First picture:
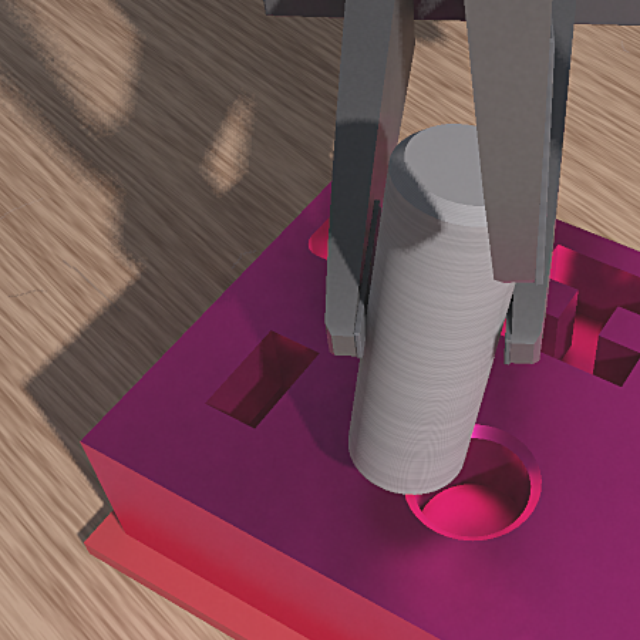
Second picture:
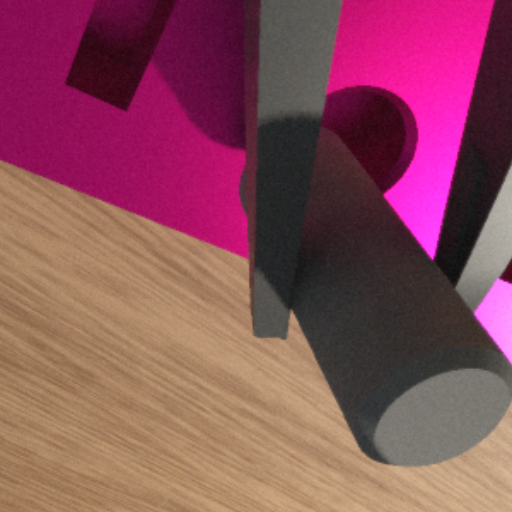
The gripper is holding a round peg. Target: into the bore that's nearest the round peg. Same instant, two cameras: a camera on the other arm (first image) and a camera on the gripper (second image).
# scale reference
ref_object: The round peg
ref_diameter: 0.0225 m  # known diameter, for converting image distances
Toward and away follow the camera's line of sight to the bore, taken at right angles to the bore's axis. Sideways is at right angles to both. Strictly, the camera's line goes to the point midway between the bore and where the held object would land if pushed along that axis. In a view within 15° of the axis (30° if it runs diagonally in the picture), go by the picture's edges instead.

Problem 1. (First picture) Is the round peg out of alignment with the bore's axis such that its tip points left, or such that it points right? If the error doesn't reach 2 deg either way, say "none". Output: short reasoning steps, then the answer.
Tip at (405, 452)
50 mm back along its center line: (447, 261)
If it were straight, that would be at (391, 269)
The difference has a component of 55.5 px right
At about 6.42 px/mm, that's 55.5 / 6.42 = 8.6 mm
Its tail end leans asin(8.6 / 50) = 10° that way, so its tip points left
So: Left
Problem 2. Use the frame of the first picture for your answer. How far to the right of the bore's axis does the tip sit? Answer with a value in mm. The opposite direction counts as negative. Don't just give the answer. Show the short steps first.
Tip at (405, 452), bore at (472, 480)
Gap along the axis ≈ 8.7 mm
Pushed straight in, it lands at (407, 477)
Its miss has a component of 64.5 px left
Scale that way ≈ 5.06 px/mm
Offset = 64.5 / 5.06 = 12.7 mm
So: -12.7
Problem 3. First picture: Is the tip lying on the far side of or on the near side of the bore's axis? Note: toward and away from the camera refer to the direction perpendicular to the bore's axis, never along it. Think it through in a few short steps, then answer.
The first picture: tip at (405, 452), bore at (472, 480)
The second picture: tip at (291, 176), bore at (349, 151)
Let g be the gap along the axis, d the offset away from the first picture's camera, and s the offset to the right in the first picture
s ≈ -12.8 mm
In the first picture it looks 5.2 mm out along the axis: 0.54 g + 0.84 d + 0.05 s = 5.2
In the second picture it looks 0.1 mm out along the axis: 0.53 g - 0.8 d + 0.27 s = 0.1
Solving: g = 8.7 mm, d = 1.3 mm
So: Far side
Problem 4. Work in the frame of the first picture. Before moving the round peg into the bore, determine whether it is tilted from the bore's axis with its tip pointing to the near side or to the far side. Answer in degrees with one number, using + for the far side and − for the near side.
-3
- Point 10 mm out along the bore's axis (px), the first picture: (472, 451)
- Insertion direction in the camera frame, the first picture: [0.02, 0.60, 0.80]
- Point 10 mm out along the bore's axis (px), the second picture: (358, 178)
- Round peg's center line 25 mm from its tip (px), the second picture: (333, 244)
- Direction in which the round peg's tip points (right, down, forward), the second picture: [-0.16, -0.71, 0.69]
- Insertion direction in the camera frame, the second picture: [0.00, -0.76, 0.65]
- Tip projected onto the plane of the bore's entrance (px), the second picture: (286, 153)
